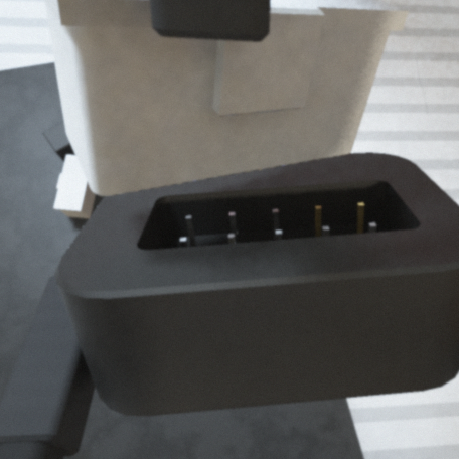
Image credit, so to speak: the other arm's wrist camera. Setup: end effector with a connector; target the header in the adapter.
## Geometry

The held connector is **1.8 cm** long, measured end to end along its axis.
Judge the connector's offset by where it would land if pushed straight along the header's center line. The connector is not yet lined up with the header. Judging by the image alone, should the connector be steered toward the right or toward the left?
Toward the right
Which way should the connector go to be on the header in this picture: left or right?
right
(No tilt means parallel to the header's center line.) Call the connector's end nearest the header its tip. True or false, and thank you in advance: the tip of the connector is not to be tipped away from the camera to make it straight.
True
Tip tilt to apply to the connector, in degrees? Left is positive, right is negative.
-11°
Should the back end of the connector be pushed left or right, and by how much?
Left, 11°
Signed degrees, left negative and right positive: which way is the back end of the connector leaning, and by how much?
+11°
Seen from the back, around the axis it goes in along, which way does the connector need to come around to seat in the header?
Clockwise
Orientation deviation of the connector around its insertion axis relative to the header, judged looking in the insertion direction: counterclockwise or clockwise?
counterclockwise
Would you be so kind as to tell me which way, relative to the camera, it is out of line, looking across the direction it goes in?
Away from the camera
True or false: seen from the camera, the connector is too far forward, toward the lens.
False
